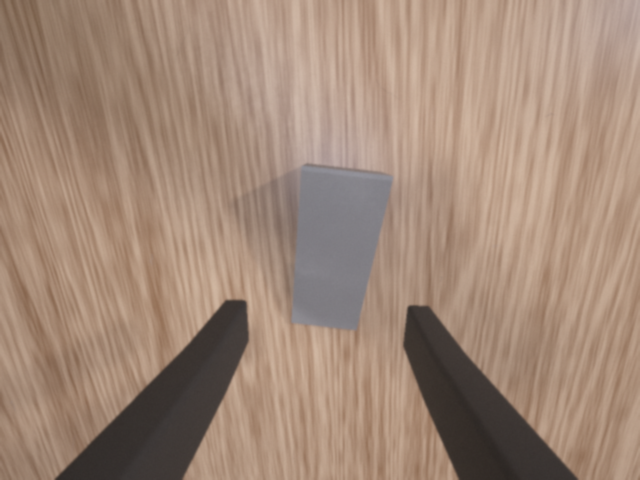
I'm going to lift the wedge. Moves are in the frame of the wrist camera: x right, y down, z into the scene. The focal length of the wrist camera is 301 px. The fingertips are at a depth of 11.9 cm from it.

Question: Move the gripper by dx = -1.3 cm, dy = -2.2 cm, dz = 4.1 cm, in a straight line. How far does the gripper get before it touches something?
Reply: About 4.2 cm

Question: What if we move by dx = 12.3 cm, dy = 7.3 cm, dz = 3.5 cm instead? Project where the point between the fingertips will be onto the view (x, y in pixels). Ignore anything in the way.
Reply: (565, 449)

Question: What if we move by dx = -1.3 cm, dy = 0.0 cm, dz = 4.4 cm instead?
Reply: (300, 301)
